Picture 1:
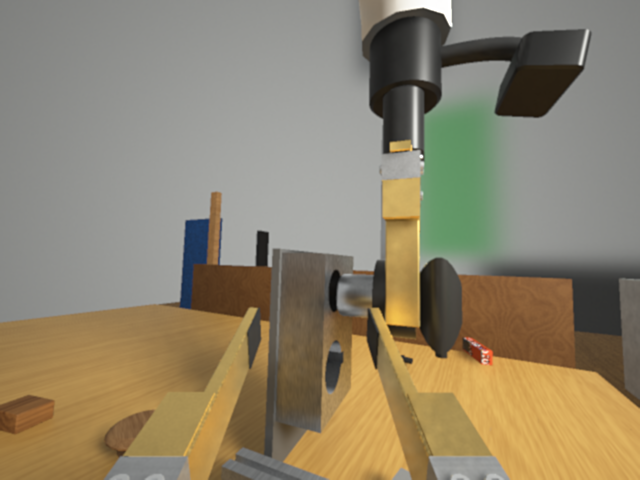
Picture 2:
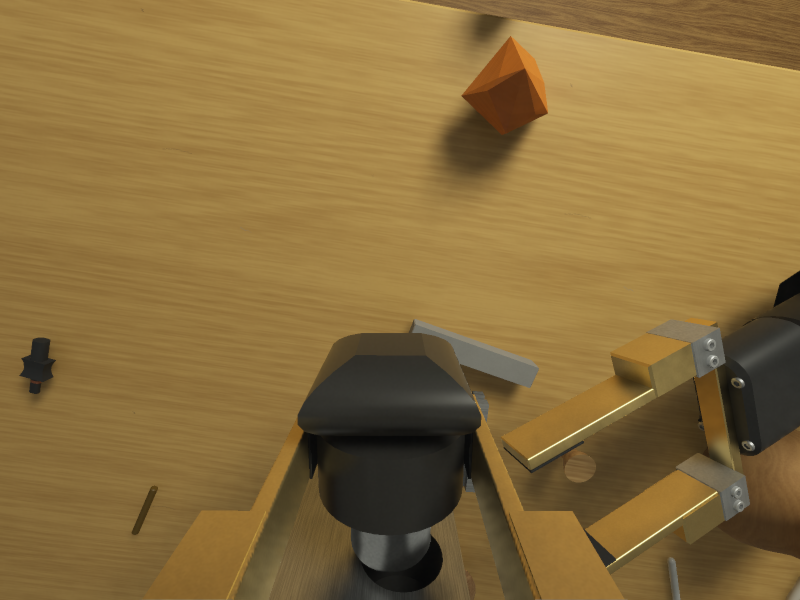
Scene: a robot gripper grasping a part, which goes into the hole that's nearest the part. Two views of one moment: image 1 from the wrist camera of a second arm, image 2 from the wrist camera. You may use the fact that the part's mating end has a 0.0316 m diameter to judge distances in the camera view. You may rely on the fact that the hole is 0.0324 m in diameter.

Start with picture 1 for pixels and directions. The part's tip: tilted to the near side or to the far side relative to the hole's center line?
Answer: Near side
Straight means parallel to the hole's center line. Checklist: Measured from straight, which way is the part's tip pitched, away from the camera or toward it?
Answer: The tip is pitched 2° toward the camera.
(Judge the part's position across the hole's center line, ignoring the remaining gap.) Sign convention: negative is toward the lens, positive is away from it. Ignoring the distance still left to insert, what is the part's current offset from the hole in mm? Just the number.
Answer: 5
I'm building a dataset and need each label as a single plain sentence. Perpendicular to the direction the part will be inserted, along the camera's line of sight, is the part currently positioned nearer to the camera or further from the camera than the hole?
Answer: It is positioned further from the camera.
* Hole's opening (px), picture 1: (335, 290)
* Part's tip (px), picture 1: (342, 294)
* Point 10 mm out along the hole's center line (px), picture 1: (348, 291)
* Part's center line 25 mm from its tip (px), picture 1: (374, 296)
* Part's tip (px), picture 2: (390, 539)
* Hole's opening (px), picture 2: (401, 554)
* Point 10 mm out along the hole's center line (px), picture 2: (402, 532)
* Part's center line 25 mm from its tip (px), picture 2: (391, 484)
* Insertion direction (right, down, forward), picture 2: [-0.05, 0.98, 0.20]
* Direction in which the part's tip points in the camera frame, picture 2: [-0.01, 0.98, 0.21]
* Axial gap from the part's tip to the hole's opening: 4 mm
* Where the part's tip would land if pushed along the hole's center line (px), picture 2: (390, 547)
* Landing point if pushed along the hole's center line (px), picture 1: (337, 294)
